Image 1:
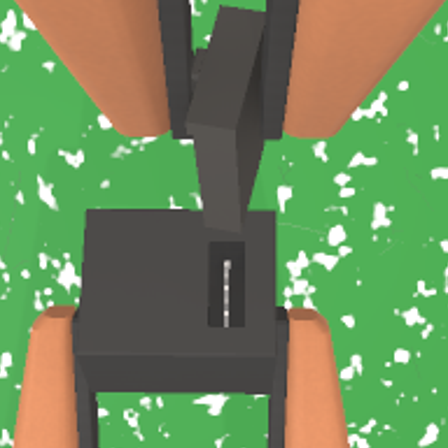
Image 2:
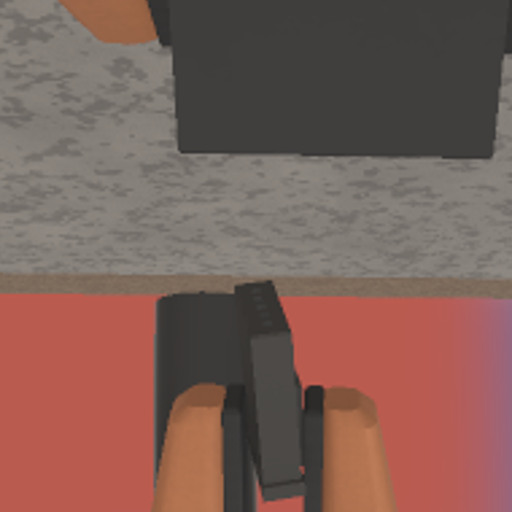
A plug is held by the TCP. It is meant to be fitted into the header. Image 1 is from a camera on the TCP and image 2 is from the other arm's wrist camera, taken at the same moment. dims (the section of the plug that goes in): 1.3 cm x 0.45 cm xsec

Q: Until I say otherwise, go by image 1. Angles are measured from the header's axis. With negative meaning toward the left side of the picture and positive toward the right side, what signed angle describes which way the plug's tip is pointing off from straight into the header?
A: +3°
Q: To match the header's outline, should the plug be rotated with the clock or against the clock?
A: against
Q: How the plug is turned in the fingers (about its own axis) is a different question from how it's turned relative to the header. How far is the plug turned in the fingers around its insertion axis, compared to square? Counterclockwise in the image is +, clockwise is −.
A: -13°
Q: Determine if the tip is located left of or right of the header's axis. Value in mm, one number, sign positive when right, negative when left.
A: 1
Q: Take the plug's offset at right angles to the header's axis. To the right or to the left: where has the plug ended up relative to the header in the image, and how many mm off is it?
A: To the right, 1 mm
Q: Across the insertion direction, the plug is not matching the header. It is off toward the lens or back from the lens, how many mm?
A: Back from the lens, 2 mm.
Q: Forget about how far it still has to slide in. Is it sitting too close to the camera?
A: No
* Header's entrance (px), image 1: [226, 283]
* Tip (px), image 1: [235, 185]
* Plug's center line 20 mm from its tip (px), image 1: [228, 76]
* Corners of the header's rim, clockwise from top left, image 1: [209, 241], [245, 241], [244, 327], [207, 326]
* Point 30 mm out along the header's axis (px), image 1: [228, 164]
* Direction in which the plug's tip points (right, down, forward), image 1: [0.06, 0.33, 0.94]
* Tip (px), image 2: [261, 306]
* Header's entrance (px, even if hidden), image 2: [265, 116]
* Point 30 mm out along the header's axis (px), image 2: [269, 375]
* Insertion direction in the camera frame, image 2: [0.01, -0.85, -0.53]
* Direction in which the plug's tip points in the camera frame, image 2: [-0.04, -0.85, -0.53]
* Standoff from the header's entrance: 22 mm
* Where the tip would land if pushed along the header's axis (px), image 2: [258, 109]
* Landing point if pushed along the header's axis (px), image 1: [233, 270]
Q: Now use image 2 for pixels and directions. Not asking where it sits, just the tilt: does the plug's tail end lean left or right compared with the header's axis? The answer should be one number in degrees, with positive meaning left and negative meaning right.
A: -3
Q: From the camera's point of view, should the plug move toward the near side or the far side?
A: Toward the near side.
